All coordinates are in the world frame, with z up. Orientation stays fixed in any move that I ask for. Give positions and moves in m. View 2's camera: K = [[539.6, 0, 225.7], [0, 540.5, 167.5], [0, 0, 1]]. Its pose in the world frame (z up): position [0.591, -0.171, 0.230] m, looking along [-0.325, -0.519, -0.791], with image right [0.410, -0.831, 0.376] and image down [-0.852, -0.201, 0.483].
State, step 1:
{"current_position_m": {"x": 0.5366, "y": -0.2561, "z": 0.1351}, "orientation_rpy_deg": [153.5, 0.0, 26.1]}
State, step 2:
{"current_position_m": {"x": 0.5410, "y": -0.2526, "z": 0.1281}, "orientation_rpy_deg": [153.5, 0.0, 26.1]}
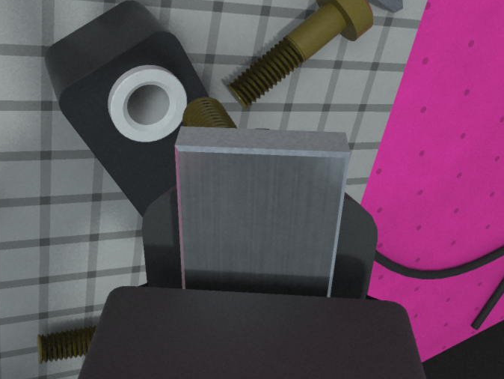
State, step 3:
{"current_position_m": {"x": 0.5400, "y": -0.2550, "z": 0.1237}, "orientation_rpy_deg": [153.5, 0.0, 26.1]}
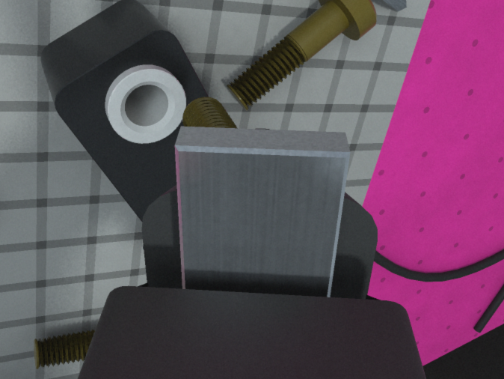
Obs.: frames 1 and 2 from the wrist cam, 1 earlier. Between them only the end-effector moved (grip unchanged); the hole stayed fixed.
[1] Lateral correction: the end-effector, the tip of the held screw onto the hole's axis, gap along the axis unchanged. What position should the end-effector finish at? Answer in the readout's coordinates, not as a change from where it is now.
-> {"x": 0.5332, "y": -0.2400, "z": 0.1237}

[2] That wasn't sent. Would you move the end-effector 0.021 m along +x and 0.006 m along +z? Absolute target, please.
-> {"x": 0.5610, "y": -0.2550, "z": 0.1297}
